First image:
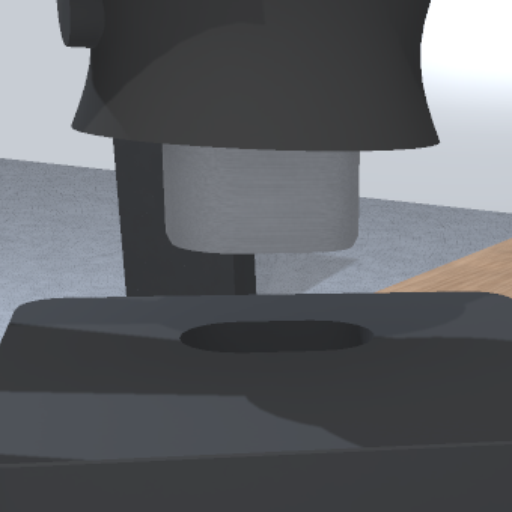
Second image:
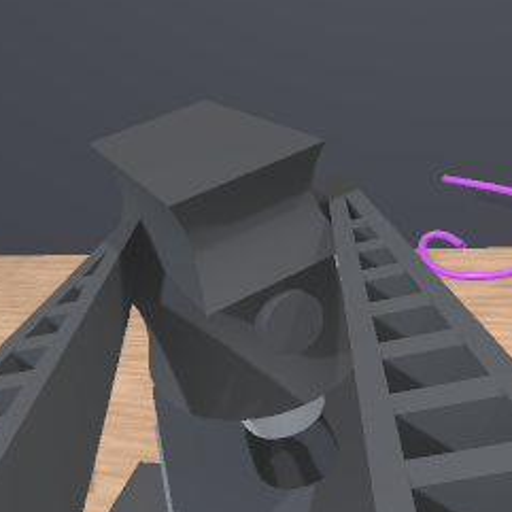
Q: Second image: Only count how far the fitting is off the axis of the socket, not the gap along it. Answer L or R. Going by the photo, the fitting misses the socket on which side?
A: L

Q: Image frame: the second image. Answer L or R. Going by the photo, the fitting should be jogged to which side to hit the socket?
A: R

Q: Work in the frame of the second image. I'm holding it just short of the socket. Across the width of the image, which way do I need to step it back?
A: To the right.

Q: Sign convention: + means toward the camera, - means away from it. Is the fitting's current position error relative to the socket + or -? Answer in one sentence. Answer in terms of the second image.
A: The error is +.

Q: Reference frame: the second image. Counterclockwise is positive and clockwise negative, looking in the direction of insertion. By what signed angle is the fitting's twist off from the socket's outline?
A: +12°

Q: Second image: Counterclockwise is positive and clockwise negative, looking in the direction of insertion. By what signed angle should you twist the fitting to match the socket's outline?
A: -12°

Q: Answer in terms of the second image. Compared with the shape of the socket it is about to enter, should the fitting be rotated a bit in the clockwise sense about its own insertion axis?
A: Yes

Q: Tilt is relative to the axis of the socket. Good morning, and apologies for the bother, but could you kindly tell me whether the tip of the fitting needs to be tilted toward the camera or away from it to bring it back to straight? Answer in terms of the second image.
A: Away

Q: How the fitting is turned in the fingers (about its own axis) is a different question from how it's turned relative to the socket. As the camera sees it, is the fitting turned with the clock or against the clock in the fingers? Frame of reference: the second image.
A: against

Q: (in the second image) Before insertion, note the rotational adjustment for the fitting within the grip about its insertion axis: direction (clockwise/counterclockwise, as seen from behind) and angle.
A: Clockwise, 27°
